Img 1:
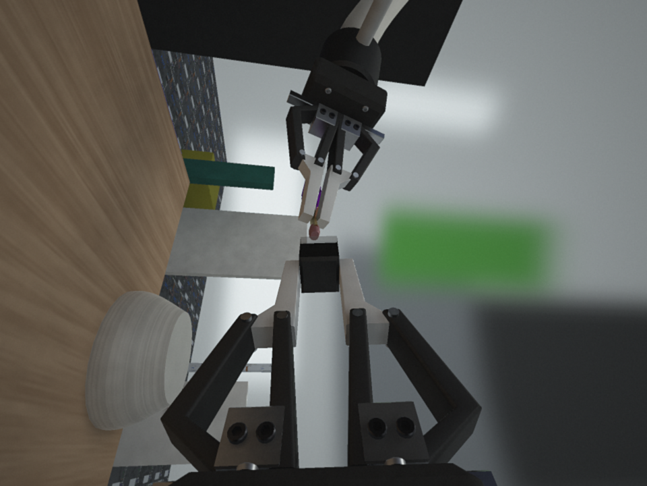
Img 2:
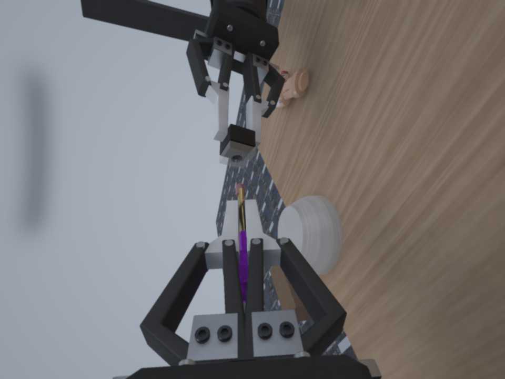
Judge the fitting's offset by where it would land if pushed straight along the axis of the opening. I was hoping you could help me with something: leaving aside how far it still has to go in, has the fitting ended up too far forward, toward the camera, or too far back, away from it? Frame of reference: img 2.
back
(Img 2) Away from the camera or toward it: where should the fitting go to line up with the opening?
Toward it
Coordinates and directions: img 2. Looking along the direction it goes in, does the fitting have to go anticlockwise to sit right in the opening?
No
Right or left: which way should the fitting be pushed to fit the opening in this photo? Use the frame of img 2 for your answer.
It should be pushed to the left.
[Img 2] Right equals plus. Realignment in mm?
-2.7 mm
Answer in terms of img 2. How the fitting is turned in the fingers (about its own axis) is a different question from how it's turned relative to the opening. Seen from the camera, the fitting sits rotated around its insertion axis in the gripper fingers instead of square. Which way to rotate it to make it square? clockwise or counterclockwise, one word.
counterclockwise
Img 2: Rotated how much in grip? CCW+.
-9°
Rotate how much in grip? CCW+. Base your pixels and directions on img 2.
+9°
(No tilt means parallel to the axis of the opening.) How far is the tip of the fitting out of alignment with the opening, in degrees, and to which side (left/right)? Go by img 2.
4 degrees, left
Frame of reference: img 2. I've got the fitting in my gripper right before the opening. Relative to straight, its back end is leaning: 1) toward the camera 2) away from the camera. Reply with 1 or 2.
1
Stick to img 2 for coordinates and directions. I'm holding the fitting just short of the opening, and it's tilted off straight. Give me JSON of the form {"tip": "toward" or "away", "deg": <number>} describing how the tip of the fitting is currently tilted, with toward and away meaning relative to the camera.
{"tip": "away", "deg": 3}
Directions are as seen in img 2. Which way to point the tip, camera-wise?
Toward the camera.
